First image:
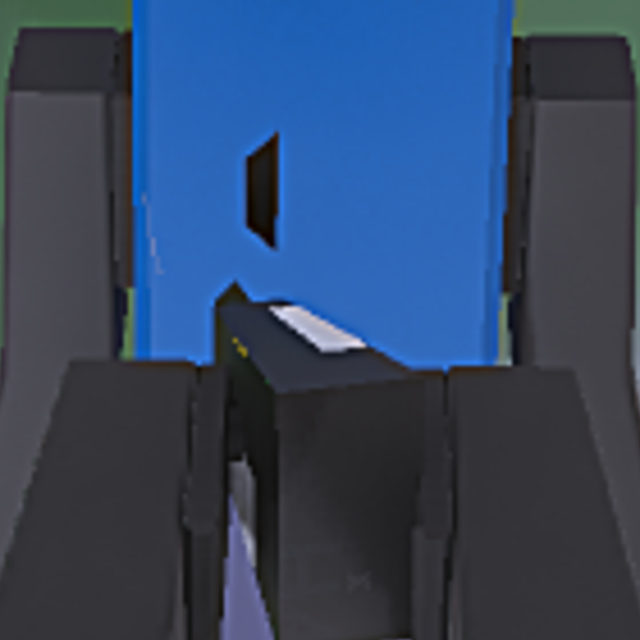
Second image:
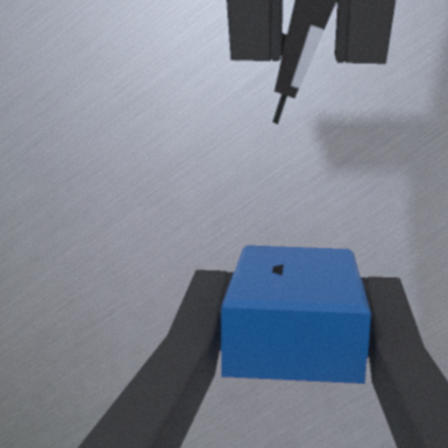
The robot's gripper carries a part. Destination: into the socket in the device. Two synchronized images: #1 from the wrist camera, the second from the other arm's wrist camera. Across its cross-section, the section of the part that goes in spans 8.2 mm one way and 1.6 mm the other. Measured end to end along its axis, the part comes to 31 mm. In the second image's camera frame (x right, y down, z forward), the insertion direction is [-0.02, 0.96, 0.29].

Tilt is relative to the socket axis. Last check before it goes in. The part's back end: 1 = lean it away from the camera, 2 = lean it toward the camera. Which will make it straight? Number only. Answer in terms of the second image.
1
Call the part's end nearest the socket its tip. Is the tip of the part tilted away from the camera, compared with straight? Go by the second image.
Yes
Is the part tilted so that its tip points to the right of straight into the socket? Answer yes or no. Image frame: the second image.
no
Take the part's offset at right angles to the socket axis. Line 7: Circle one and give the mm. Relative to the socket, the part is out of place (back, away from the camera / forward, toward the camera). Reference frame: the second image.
Back, away from the camera, 1 mm
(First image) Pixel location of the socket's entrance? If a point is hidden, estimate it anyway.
[261, 192]
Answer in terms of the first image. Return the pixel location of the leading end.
[224, 333]
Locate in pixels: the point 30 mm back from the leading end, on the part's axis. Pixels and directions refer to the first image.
[347, 513]
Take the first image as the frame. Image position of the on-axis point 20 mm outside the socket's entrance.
[254, 273]
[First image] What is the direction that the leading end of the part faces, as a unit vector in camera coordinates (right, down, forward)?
[-0.24, -0.38, 0.89]
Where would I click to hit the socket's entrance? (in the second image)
[277, 269]
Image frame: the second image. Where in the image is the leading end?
[275, 122]
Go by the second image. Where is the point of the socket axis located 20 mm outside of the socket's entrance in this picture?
[280, 188]
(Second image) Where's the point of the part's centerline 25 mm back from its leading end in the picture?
[311, 11]
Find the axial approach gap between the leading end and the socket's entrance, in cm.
3.5 cm
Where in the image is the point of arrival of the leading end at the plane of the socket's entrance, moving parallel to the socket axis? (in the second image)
[271, 268]
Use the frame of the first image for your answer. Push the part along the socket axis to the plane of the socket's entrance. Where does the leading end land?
[242, 182]
